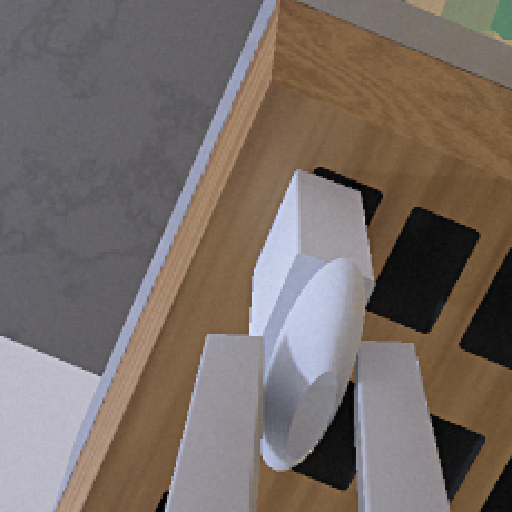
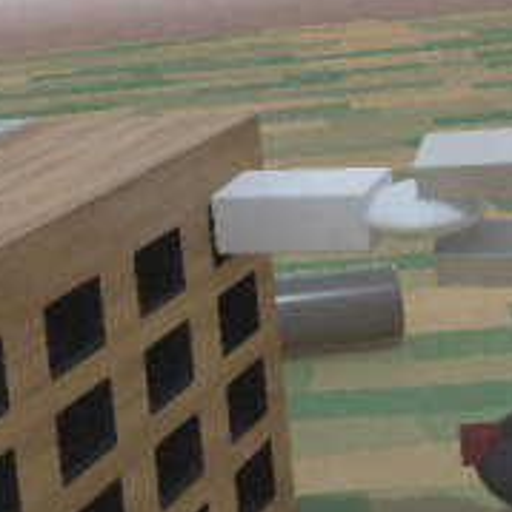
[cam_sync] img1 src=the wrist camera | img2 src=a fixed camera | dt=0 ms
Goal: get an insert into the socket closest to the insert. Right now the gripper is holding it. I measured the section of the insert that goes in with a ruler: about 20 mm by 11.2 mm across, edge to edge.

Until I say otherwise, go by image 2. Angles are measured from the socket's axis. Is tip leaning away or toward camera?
toward
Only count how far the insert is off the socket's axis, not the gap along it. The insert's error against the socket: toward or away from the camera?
Toward
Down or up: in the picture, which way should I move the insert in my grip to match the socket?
down
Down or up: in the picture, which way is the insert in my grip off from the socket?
up
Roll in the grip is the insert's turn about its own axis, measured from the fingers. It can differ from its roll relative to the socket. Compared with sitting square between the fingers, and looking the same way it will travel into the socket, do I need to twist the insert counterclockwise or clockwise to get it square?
counterclockwise
